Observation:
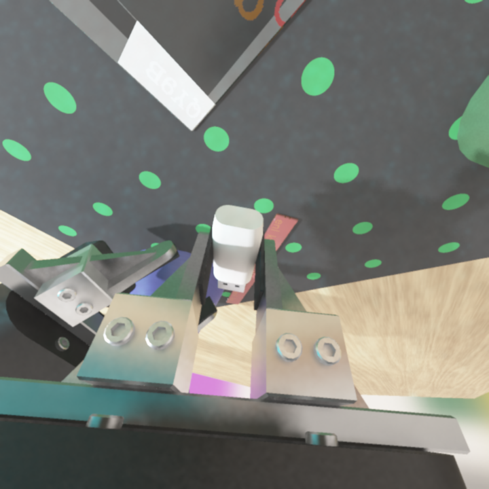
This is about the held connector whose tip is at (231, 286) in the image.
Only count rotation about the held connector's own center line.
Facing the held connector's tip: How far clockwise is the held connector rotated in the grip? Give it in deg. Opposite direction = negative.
-5
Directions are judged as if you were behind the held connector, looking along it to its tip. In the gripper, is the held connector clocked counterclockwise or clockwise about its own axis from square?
Clockwise
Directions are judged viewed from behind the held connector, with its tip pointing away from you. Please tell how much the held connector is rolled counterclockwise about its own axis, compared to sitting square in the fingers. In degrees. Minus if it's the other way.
-5
